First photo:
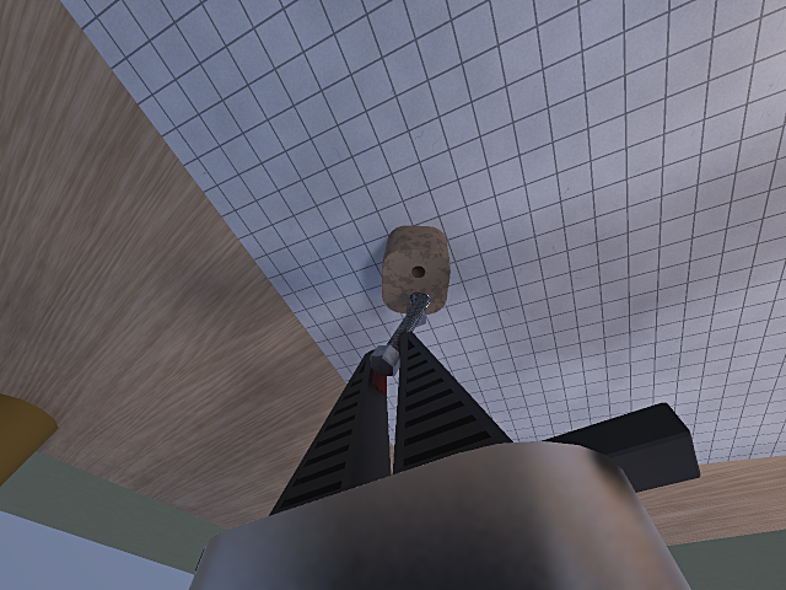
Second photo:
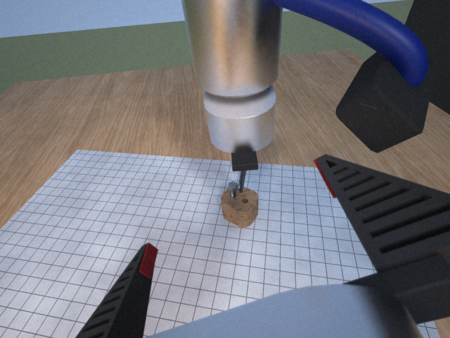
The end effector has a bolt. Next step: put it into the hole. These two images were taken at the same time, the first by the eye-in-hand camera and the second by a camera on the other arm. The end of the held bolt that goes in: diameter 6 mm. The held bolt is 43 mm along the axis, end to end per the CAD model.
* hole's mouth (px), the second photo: (245, 200)
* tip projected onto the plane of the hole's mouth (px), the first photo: (424, 279)
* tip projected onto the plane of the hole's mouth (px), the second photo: (240, 201)

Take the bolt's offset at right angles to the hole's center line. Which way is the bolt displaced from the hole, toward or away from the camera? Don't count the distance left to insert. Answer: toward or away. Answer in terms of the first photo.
away

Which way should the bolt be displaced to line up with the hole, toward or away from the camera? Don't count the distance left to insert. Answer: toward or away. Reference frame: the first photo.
toward
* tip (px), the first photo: (424, 298)
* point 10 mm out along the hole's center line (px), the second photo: (245, 194)
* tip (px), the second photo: (239, 191)
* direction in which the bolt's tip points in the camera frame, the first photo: [0.42, -0.54, 0.73]
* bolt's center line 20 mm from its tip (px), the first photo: (407, 326)
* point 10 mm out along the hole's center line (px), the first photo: (418, 283)
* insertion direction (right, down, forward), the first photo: [0.08, -0.58, 0.81]
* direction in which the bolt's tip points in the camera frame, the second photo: [-0.12, 0.90, 0.42]
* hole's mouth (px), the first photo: (418, 272)

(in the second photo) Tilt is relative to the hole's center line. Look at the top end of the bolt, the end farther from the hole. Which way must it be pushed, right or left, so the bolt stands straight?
Left

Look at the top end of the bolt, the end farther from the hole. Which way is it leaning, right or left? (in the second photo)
Right
